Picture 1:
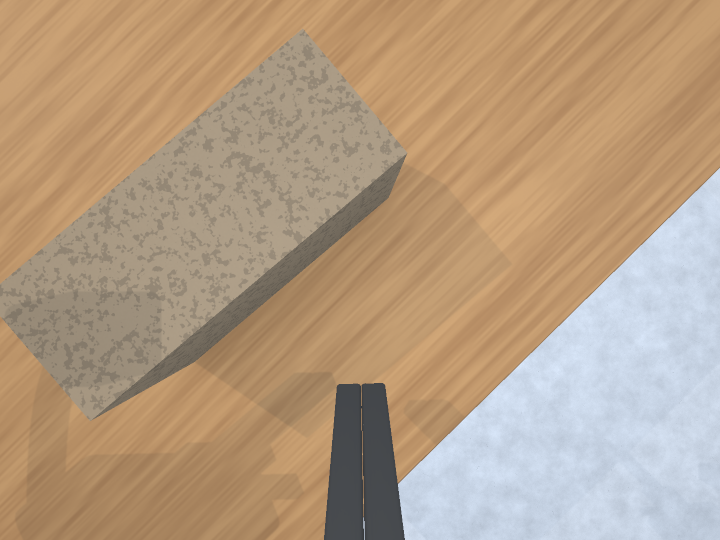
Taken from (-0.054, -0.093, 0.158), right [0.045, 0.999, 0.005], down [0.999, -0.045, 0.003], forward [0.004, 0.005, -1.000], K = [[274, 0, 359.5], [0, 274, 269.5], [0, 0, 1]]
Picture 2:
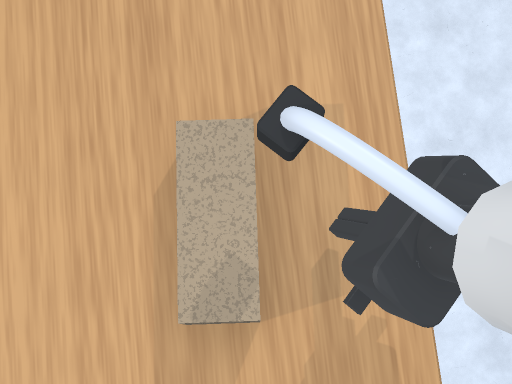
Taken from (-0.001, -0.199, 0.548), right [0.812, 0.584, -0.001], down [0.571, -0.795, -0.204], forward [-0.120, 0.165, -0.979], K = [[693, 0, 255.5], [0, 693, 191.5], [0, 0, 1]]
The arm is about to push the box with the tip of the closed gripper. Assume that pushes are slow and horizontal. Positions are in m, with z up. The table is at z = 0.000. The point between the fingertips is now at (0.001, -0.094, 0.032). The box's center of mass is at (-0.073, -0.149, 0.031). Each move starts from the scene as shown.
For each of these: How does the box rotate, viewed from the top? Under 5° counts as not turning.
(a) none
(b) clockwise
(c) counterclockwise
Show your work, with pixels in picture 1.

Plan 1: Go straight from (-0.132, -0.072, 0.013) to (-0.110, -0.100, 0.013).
Center of mass: (235, 235)
Path: (391, 119) to (339, 164)
The line of the push goes through the center of mass.
That leaves almost no lever to turn it.
Answer: a

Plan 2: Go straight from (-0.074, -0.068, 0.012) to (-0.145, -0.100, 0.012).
Center of mass: (235, 235)
Path: (402, 230) to (337, 99)
Looking along the push, its line passes 0.074 m right of the center of mass.
Pushing on the right turns it counterclockwise.
Answer: c

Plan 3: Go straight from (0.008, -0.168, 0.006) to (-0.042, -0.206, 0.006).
Center of mass: (235, 235)
Path: (227, 387) to (153, 301)
Looking along the push, its line passes 0.064 m left of the center of mass.
Pushing on the left turns it clockwise.
Answer: b

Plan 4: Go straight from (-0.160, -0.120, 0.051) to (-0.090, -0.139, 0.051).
Center of mass: (235, 235)
Path: (276, 1) to (234, 184)
Looking along the push, its line passes 0.005 m left of the center of mass.
Pushing on the left turns it clockwise.
Answer: b

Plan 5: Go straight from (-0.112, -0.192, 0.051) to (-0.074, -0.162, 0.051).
Center of mass: (235, 235)
Path: (96, 131) to (178, 227)
Looking along the push, its line passes 0.010 m right of the center of mass.
Pushing on the right turns it counterclockwise.
Answer: c

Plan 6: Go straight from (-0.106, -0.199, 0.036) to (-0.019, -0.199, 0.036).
Center of mass: (235, 235)
Path: (112, 163) to (121, 359)
Looking along the push, its line passes 0.050 m right of the center of mass.
Pushing on the right turns it counterclockwise.
Answer: c

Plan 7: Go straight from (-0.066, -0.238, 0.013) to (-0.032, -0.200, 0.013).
Center of mass: (235, 235)
Path: (80, 260) to (156, 320)
Looking along the push, its line passes 0.064 m right of the center of mass.
Pushing on the right turns it counterclockwise.
Answer: c
